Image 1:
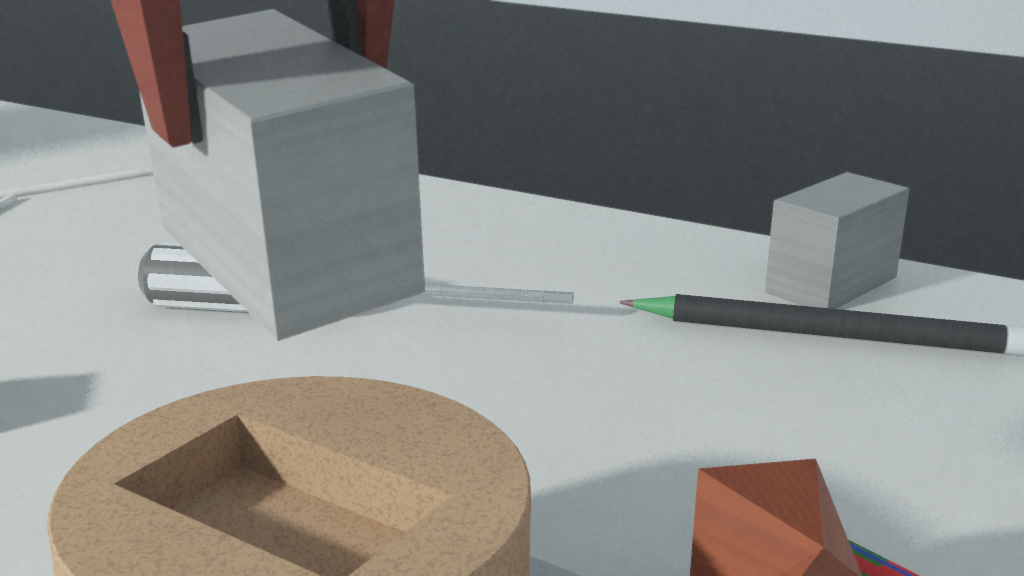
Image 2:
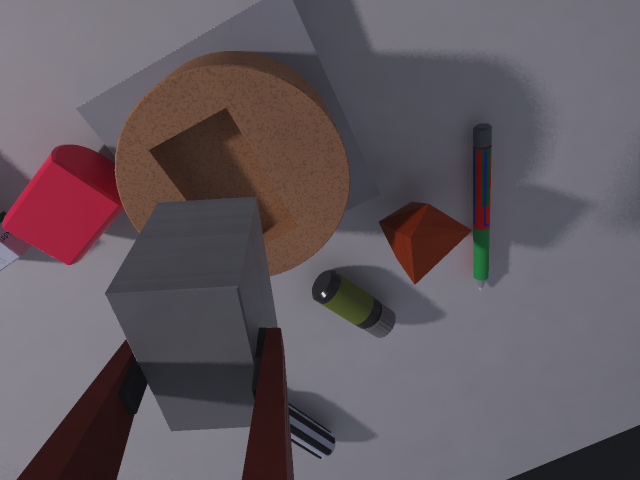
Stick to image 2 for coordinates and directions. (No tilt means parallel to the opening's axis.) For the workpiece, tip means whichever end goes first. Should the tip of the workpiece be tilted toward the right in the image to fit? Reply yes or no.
no
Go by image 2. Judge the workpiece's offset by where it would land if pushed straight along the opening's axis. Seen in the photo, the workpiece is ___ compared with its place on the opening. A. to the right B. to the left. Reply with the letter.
A
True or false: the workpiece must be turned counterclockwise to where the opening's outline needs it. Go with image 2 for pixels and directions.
True
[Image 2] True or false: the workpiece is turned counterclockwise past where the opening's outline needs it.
False
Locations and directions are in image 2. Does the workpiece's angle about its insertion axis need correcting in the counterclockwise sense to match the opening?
Yes.
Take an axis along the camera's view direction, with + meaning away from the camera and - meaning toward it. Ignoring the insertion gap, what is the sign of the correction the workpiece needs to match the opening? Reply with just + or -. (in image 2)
-
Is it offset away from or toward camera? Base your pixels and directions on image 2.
Away
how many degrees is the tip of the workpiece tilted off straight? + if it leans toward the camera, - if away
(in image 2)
+5.1°
